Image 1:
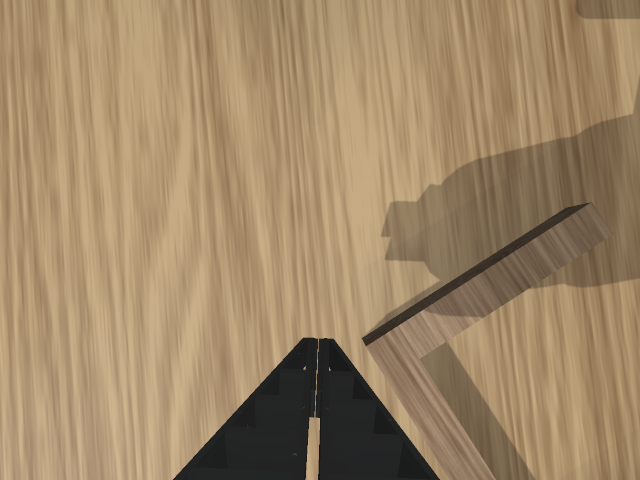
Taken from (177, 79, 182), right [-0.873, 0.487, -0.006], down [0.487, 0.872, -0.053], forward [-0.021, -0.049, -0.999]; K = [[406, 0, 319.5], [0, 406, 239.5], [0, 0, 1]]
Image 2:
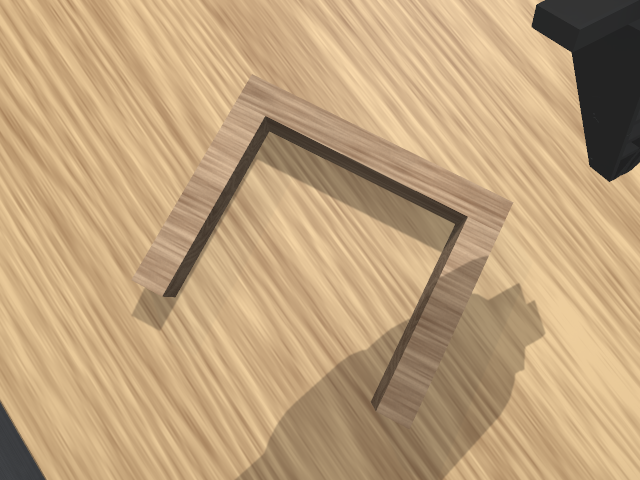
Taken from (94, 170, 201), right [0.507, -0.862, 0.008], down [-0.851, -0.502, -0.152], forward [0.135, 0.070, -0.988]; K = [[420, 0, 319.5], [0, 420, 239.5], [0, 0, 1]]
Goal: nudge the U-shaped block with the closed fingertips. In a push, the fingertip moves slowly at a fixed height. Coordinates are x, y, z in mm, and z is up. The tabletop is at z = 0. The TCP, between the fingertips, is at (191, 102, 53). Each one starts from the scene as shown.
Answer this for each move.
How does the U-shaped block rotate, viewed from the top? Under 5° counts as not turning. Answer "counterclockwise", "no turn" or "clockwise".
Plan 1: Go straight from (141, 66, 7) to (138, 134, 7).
no turn
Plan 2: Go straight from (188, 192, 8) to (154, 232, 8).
counterclockwise
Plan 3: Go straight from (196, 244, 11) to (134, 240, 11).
counterclockwise
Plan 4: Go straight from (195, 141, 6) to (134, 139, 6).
clockwise
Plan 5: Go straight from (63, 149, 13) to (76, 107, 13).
counterclockwise
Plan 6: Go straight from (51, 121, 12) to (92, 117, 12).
counterclockwise
